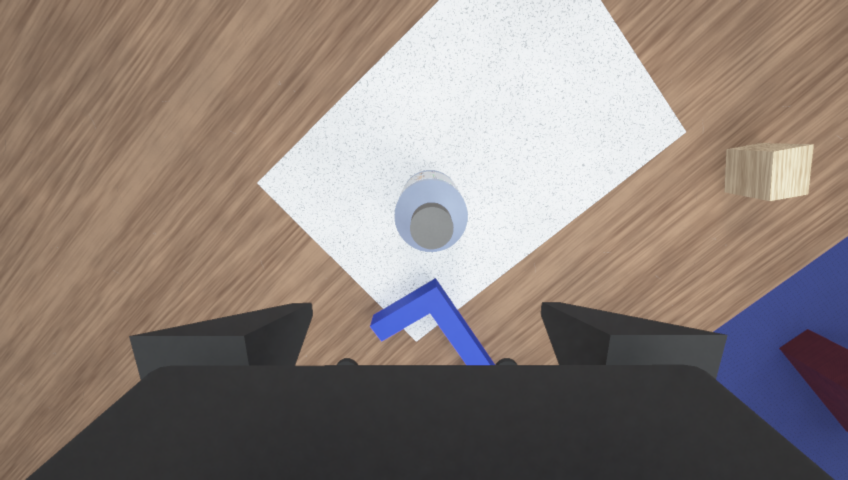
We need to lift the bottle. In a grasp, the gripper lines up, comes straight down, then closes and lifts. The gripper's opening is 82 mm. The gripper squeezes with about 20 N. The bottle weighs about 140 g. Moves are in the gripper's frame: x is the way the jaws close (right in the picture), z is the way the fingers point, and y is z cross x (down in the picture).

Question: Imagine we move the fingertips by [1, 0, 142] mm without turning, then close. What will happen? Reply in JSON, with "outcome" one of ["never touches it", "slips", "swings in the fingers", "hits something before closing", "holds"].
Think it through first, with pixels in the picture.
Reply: Open fingertips: [372, 219] and [483, 218]
Their height above the table: 73 mm
Way in: clear.
The fingers overlap it by 37 mm from their tips.
Width at the pads: 52 mm
Once gripped, the pads press on it head-on.
Weight: about 140 g
Center of mass: [430, 208], 2 mm horizontally from the middle of where it's gripped
The pads can hold that.
Answer: {"outcome": "holds"}

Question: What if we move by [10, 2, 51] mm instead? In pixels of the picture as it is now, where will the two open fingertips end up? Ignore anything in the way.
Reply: [364, 264] and [529, 264]

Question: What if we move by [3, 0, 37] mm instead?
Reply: [342, 271] and [522, 271]

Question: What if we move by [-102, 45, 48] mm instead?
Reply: [153, 343] and [309, 343]
